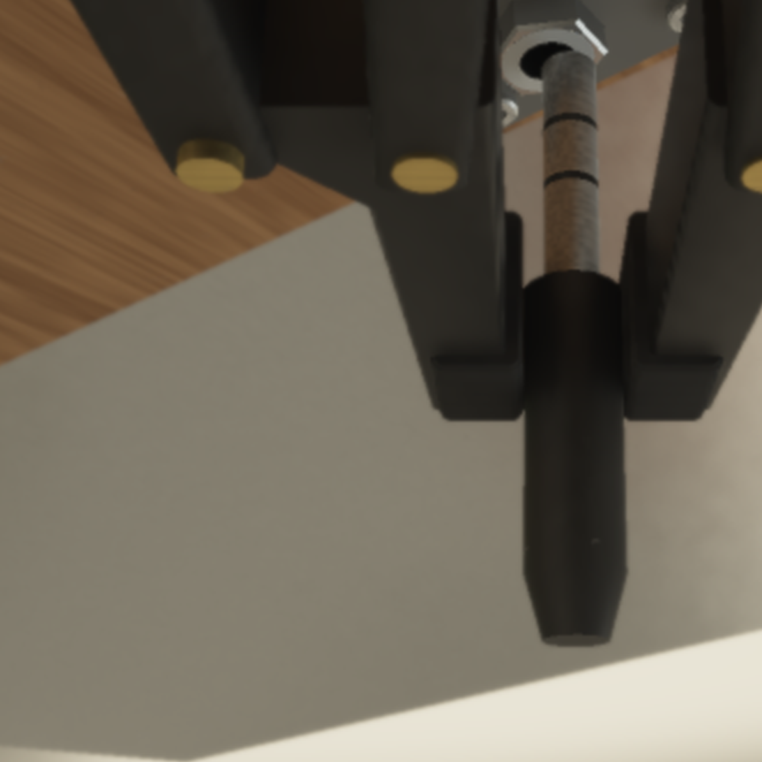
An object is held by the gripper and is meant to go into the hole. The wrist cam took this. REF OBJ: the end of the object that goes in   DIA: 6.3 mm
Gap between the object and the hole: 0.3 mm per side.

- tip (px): [569, 62]
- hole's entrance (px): [548, 61]
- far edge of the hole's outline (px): [551, 79]
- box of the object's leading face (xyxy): [550, 50, 587, 73]
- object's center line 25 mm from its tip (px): [571, 251]
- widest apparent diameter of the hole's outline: 58 px
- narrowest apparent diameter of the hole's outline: 38 px
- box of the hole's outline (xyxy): [519, 41, 576, 80]
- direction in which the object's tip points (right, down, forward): [0.00, -0.95, 0.30]
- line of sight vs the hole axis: 51.7 degrees

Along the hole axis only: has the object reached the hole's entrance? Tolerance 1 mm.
yes
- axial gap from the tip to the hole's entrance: 0.4 mm
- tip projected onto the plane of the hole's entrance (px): [568, 59]

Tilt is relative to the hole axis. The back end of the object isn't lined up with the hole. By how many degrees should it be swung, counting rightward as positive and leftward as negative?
+6.6°

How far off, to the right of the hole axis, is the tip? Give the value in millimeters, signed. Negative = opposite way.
2.5

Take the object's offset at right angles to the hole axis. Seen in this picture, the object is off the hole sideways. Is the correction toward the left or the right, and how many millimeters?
Toward the left, 2.5 mm

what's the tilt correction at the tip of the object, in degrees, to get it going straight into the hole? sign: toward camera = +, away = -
-2.3°
